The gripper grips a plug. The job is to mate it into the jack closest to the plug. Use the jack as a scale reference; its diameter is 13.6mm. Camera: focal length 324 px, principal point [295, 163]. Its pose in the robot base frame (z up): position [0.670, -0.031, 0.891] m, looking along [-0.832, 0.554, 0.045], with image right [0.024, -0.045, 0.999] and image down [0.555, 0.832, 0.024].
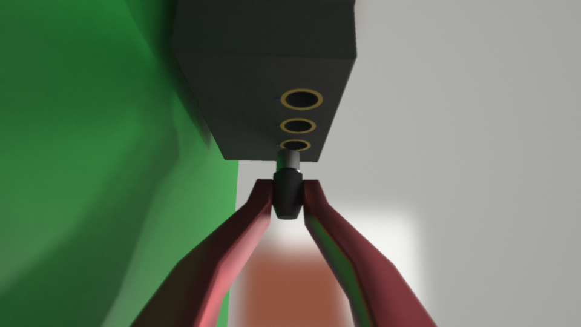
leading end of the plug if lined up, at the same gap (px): [295, 150]
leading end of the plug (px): [288, 151]
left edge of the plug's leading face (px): [280, 150]

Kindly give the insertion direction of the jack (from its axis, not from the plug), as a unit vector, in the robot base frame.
[-0.79, -0.62, 0.00]
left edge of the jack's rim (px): [283, 145]
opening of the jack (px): [295, 145]

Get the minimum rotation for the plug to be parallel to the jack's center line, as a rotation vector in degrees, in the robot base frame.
[0, 0, 2]
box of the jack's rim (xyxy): [283, 140, 307, 149]
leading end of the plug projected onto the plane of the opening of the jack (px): [288, 145]
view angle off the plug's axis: 67°
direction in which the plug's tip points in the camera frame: [0.01, -0.94, 0.35]
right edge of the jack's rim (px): [307, 145]
